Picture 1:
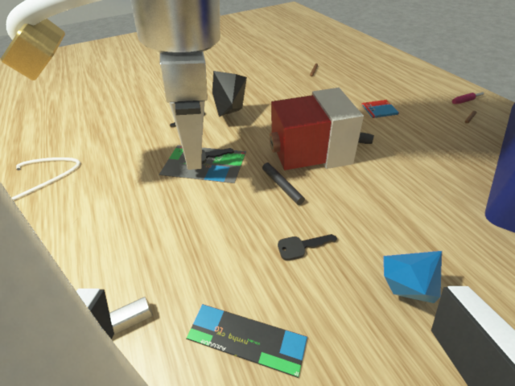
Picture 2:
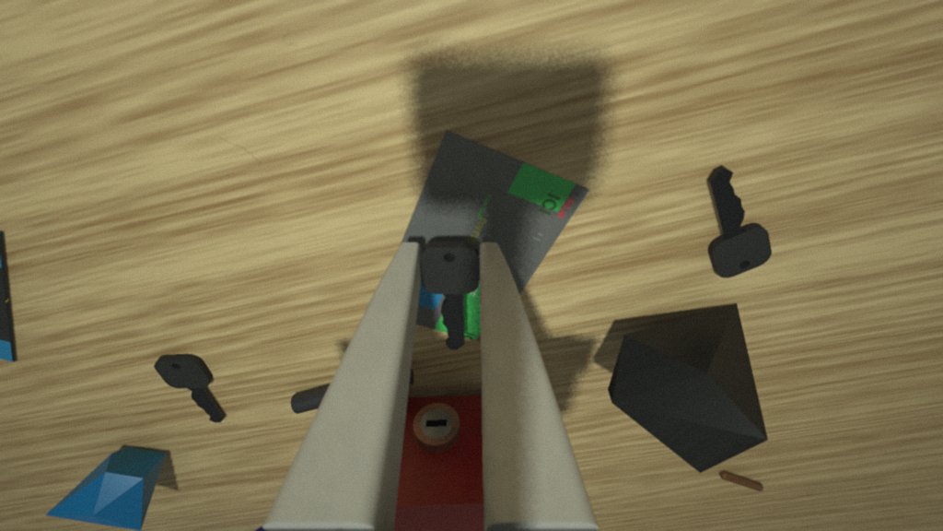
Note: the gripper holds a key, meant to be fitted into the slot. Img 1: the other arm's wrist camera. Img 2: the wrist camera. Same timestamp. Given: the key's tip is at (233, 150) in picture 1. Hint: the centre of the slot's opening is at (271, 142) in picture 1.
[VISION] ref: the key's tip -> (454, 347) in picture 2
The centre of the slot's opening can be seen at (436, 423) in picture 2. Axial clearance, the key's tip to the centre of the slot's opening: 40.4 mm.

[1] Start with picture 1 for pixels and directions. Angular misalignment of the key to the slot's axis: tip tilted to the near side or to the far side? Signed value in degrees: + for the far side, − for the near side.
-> 0

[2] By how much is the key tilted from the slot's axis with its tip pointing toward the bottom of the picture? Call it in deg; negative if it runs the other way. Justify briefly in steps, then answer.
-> Tip at (233, 150)
30 mm back along its center line: (206, 155)
If it were straight, that would be at (206, 155)
The difference has a component of 0.2 px toward the bottom of the picture
At about 0.94 px/mm, that's 0.2 / 0.94 = 0.2 mm
Its rear end leans asin(0.2 / 30) = 0° that way
Answer: 0

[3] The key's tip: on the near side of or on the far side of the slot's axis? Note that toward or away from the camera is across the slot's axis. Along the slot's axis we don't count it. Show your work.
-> Picture 1: tip at (233, 150), slot at (271, 142)
Picture 2: tip at (454, 347), slot at (436, 423)
Let g be the gap along the axis, d the offset away from picture 1's camera, and s the offset downward in picture 1
s ≈ 1.8 mm
In picture 1 it looks 42.1 mm out along the axis: 0.98 g + 0.18 d = 42.1
In picture 2 it looks 10.2 mm across the axis (right is positive): 0.86 d - 0.5 s = 10.2
Solving: g = 40.6 mm, d = 12.9 mm
Answer: far side
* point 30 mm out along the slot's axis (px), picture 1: (244, 147)
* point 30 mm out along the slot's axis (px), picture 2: (432, 382)
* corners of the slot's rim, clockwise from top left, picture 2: (426, 420), (446, 419), (446, 426), (425, 427)
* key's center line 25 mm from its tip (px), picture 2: (451, 302)
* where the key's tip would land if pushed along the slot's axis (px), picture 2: (456, 404)
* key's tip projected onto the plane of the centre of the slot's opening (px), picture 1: (269, 144)

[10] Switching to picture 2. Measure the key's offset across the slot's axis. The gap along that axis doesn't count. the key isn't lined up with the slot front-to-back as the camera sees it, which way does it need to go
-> forward, toward the camera

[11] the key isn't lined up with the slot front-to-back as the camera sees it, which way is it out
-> back, away from the camera
